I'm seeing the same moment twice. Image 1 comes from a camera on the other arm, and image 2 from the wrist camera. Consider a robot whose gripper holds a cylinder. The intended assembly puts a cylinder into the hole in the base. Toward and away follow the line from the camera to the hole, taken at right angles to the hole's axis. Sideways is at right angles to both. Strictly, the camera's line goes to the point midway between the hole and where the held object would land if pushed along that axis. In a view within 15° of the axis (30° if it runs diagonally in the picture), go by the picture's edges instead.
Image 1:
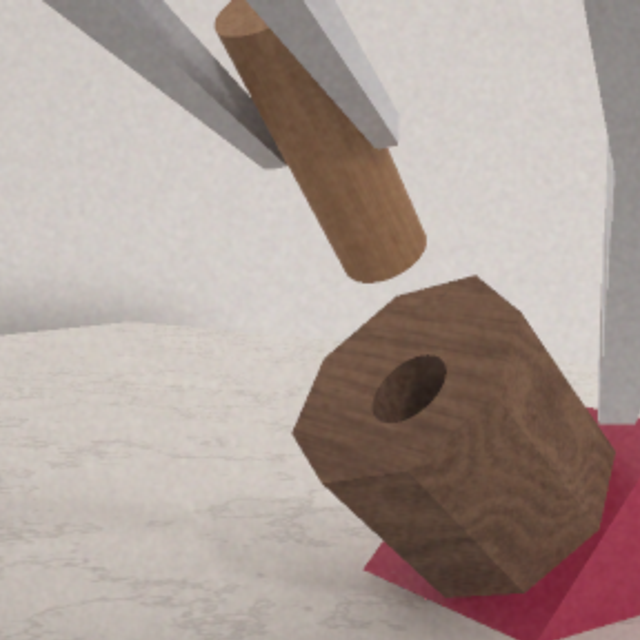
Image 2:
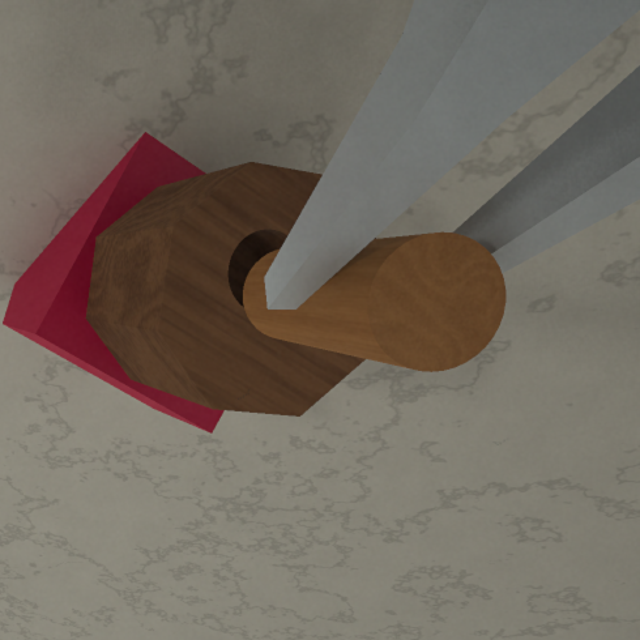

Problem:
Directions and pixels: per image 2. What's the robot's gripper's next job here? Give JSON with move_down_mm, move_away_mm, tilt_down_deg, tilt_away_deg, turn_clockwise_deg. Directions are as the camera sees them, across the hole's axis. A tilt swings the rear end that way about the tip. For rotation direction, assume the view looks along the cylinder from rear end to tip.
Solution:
{"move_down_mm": -3.7, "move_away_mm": 11.9, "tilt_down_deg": 0, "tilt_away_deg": 13, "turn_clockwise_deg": 0}
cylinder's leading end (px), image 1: [385, 252]
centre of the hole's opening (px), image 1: [408, 388]
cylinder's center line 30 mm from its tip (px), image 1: [301, 81]
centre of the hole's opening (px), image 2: [266, 271]
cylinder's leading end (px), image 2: [288, 294]
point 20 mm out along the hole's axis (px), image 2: [332, 271]
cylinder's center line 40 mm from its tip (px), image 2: [433, 302]
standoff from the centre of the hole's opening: 25.8 mm
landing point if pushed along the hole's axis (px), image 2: [209, 290]
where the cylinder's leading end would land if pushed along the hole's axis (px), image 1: [466, 357]
